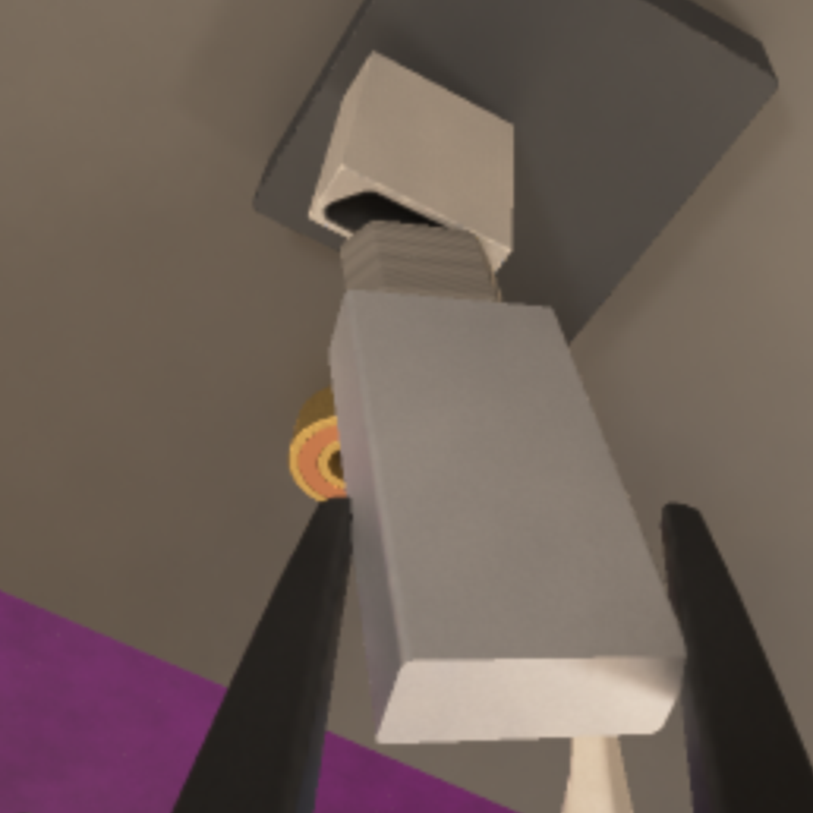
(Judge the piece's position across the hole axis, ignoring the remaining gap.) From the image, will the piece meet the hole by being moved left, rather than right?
Yes
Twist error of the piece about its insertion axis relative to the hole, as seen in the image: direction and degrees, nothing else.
counterclockwise 15°
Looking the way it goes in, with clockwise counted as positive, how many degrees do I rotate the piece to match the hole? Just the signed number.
+15
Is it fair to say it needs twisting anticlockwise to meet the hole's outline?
No
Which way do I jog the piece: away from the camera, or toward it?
away
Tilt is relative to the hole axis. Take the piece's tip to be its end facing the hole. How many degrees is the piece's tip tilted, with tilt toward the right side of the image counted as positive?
-13°
